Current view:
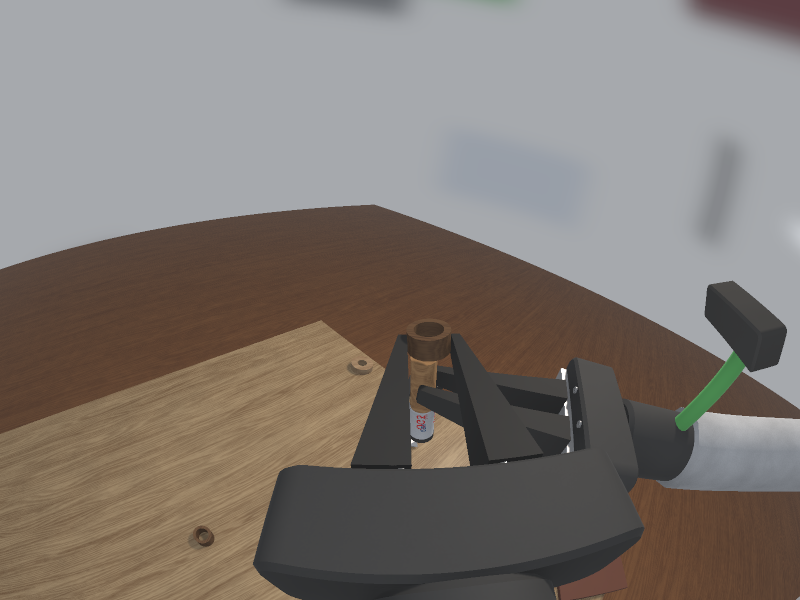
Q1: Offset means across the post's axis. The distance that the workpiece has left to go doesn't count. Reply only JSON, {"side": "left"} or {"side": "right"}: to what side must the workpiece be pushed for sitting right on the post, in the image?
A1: {"side": "left"}
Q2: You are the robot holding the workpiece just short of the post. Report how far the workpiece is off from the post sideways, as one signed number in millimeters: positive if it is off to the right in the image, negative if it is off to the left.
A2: +3 mm
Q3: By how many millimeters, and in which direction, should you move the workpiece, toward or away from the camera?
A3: 7 mm away from the camera
